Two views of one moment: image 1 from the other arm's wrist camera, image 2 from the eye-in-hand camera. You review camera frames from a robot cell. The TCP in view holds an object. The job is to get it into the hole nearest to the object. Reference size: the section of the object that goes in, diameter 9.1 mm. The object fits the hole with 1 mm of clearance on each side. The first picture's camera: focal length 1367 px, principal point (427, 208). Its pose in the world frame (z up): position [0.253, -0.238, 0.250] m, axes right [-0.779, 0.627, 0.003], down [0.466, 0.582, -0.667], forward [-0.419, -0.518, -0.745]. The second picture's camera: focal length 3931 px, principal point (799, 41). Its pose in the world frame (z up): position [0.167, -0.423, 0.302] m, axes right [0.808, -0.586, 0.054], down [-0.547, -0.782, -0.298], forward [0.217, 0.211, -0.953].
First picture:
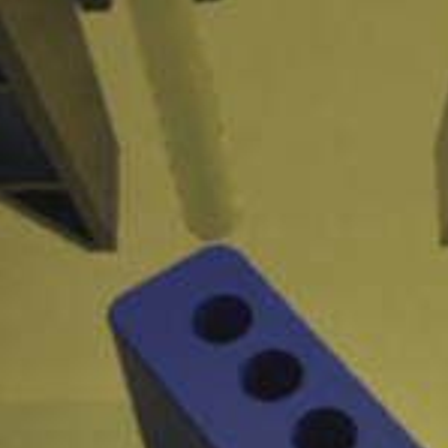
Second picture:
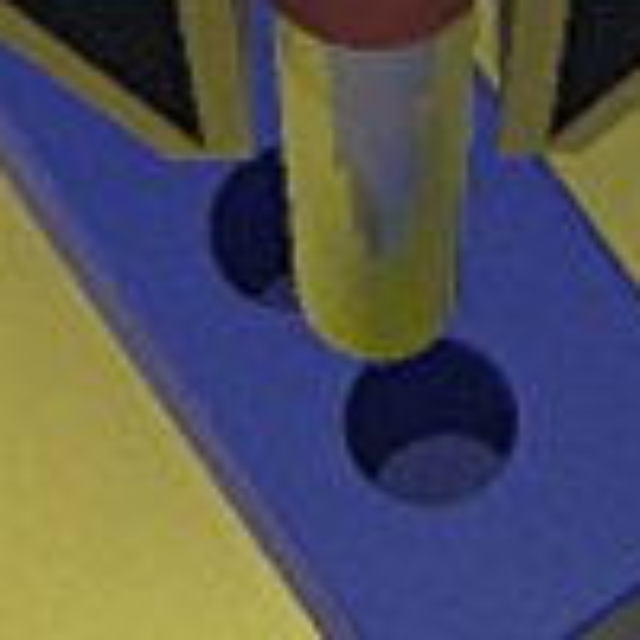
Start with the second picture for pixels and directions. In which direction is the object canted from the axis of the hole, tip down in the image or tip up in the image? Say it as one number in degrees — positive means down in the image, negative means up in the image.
0
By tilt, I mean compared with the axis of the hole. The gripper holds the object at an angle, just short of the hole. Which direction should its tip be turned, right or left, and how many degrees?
Right, 2 degrees
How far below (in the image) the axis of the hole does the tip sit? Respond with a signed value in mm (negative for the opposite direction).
-1.8
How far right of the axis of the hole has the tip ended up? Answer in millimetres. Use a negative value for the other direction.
-2.0
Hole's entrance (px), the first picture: (221, 318)
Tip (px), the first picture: (214, 221)
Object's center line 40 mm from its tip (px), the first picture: (169, 34)
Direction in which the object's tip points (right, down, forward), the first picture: [0.04, 0.66, 0.75]
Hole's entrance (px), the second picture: (430, 420)
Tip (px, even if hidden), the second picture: (379, 285)
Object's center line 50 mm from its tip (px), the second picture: (374, 12)
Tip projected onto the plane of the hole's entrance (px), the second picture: (400, 391)
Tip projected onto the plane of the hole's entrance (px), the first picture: (232, 326)
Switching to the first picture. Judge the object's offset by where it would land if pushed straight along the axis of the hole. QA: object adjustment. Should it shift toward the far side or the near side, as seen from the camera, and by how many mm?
Far side, 2.2 mm
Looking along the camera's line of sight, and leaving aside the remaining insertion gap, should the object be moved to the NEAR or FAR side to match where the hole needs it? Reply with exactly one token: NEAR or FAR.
FAR
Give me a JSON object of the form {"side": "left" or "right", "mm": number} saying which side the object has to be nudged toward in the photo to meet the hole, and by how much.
{"side": "left", "mm": 1.6}
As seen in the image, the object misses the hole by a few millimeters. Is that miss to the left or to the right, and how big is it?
To the right, 1.6 mm
